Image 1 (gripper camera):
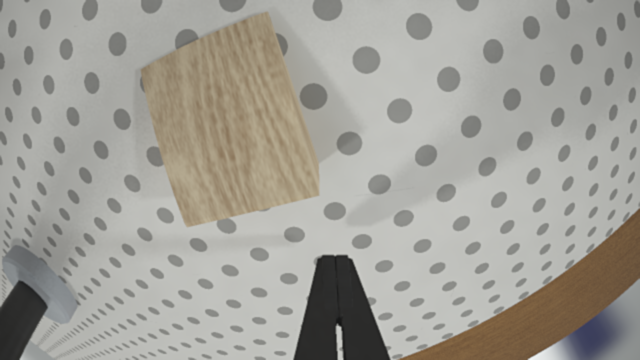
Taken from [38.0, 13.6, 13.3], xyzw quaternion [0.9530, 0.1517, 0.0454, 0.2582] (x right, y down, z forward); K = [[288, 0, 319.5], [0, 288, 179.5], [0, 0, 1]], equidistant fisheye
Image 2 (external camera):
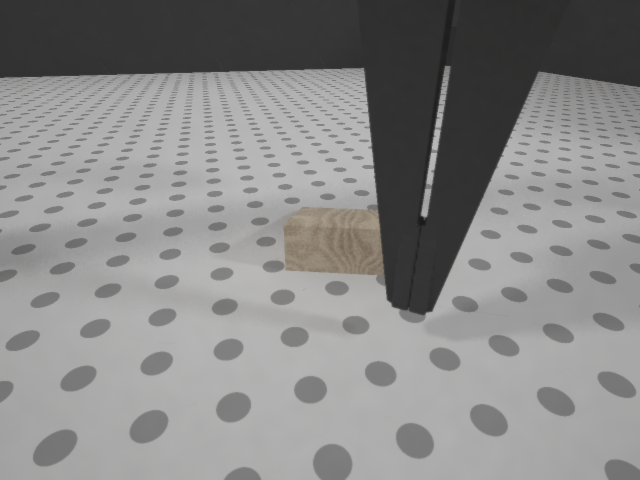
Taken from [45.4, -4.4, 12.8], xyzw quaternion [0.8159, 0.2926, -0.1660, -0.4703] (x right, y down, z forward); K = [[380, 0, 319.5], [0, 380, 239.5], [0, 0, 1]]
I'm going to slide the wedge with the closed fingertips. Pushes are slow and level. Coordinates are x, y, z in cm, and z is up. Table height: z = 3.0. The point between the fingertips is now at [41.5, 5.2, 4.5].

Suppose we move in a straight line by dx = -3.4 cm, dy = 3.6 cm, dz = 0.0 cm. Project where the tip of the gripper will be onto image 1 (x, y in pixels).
[277, 168]

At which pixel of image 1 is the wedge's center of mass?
[231, 139]

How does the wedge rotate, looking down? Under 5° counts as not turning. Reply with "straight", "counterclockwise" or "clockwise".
counterclockwise

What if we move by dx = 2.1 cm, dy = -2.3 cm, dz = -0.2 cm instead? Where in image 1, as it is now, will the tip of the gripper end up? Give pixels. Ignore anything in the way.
[357, 294]
